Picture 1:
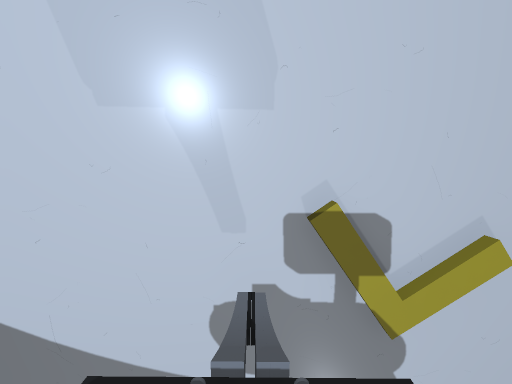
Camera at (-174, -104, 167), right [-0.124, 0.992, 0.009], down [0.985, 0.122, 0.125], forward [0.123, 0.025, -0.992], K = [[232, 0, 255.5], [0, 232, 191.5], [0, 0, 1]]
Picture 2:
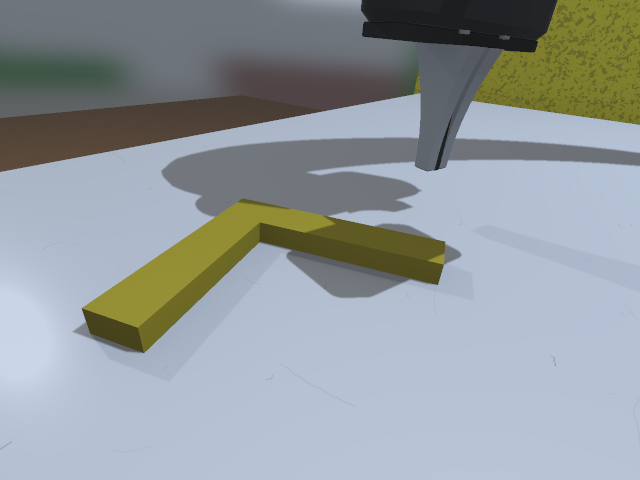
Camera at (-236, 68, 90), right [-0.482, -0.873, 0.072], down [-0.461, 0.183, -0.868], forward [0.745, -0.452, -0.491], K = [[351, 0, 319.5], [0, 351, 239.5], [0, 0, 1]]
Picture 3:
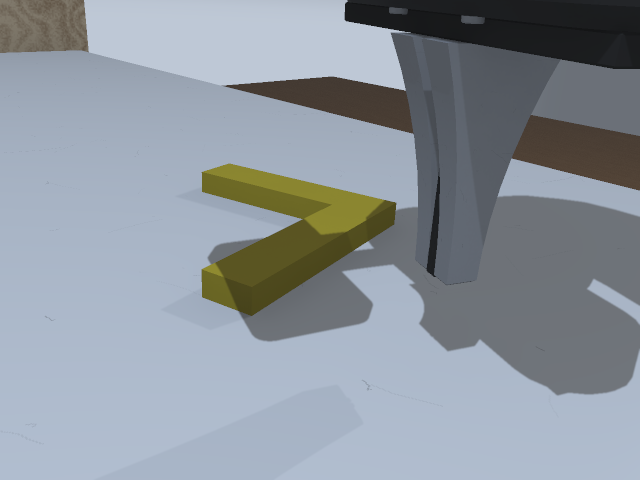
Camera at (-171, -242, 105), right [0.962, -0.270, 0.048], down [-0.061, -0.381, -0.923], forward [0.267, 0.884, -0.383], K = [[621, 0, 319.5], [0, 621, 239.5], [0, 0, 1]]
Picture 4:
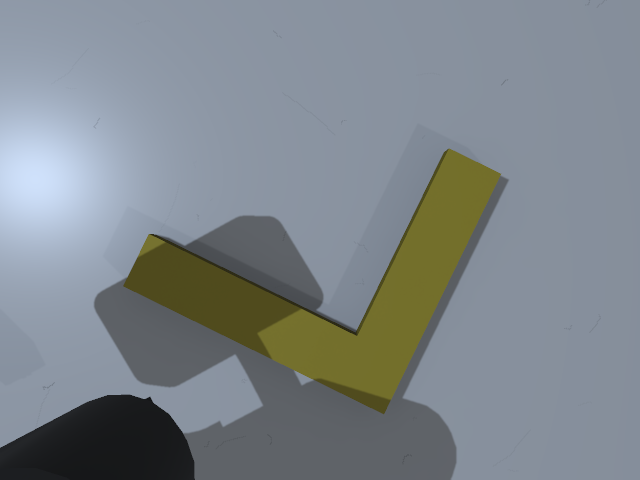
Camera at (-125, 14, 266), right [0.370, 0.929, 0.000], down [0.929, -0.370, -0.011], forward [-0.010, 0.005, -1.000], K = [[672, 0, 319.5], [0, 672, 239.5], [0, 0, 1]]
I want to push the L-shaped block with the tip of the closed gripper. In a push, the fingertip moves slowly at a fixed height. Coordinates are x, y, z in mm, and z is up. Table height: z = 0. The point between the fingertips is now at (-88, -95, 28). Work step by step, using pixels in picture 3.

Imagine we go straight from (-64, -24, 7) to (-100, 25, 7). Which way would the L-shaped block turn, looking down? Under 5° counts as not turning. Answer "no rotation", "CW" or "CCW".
Center of mass: (295, 219)
Path: (414, 241) to (302, 206)
Looking along the push, its line passes 13 mm right of the center of mass.
Pushing on the right turns it counterclockwise.
Answer: CCW
